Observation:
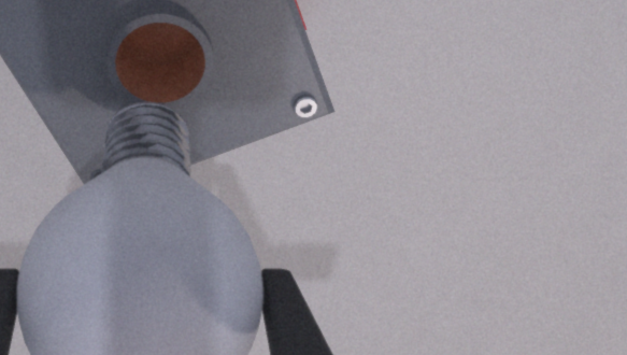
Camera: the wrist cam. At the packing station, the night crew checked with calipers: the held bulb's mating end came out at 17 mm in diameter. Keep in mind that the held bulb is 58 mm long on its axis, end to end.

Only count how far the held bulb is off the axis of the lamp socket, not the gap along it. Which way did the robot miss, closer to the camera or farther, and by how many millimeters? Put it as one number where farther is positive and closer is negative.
+11 mm

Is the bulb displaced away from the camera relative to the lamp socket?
Yes

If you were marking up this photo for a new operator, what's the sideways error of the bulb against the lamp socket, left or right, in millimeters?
Left, 3 mm

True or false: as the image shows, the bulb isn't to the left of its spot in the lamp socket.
False

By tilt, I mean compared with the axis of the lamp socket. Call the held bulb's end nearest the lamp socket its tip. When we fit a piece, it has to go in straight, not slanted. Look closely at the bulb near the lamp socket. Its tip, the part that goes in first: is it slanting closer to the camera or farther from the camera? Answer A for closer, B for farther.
A
